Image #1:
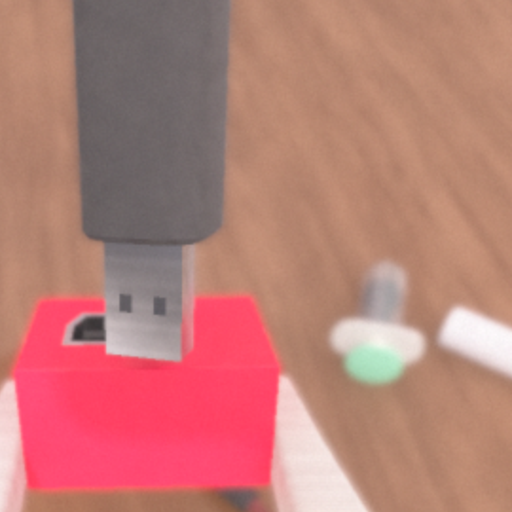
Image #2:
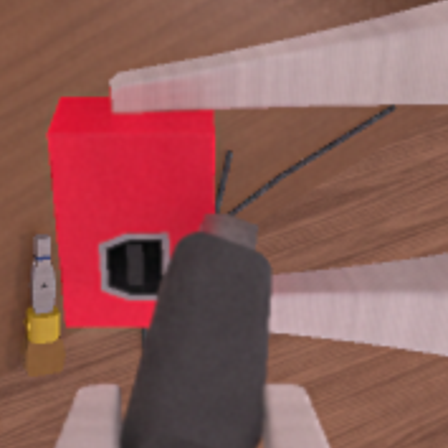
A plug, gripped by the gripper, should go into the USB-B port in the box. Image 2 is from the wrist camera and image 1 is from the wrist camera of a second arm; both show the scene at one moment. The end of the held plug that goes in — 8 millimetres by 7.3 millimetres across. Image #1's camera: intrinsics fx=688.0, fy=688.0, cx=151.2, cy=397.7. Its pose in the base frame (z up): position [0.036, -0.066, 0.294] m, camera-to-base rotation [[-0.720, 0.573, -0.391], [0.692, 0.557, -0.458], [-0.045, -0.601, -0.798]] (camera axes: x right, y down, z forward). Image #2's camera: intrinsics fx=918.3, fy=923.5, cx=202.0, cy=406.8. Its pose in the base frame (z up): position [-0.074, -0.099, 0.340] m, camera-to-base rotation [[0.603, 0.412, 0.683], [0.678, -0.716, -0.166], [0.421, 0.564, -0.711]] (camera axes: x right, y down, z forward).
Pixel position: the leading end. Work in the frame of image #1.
(154, 348)
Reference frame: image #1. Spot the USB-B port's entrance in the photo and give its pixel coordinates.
(108, 328)
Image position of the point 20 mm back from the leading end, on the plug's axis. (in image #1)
(154, 147)
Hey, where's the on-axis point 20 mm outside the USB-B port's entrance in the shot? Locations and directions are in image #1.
(101, 158)
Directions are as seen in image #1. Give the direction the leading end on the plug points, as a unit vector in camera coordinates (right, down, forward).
[0.01, 0.92, 0.39]
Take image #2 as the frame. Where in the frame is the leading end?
(222, 240)
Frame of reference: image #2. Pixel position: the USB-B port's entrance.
(134, 267)
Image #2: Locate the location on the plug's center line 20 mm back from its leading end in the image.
(210, 313)
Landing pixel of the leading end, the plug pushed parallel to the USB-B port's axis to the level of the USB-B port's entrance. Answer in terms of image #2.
(222, 231)
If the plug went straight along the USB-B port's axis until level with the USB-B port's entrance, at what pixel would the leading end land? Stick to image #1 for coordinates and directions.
(155, 372)
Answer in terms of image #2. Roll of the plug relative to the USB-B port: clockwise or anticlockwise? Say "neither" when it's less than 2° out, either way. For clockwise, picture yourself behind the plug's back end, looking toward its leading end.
Clockwise
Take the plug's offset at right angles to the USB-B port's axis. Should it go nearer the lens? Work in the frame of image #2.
No
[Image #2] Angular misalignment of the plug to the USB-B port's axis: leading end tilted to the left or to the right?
Right
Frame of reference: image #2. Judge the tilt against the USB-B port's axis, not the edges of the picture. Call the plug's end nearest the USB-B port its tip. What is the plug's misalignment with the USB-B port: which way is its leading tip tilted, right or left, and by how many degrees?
Right, 5.9 degrees
